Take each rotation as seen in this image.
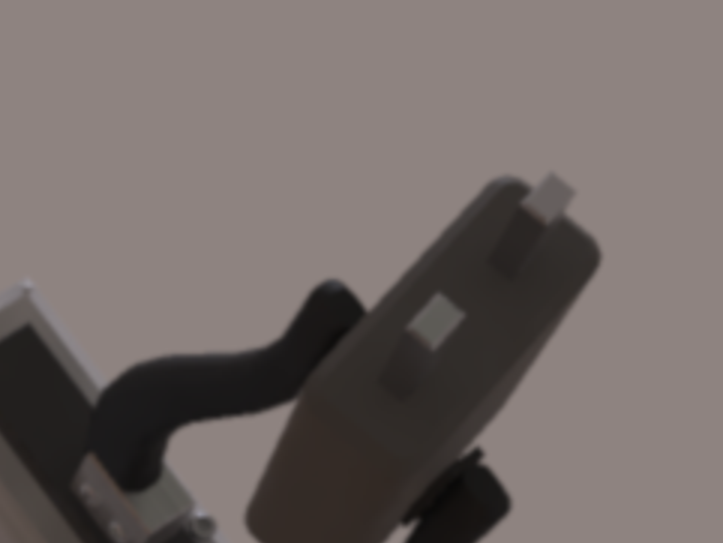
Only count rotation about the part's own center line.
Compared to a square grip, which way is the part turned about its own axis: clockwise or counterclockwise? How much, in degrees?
Counterclockwise, 12 degrees

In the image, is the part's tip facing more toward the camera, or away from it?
Toward
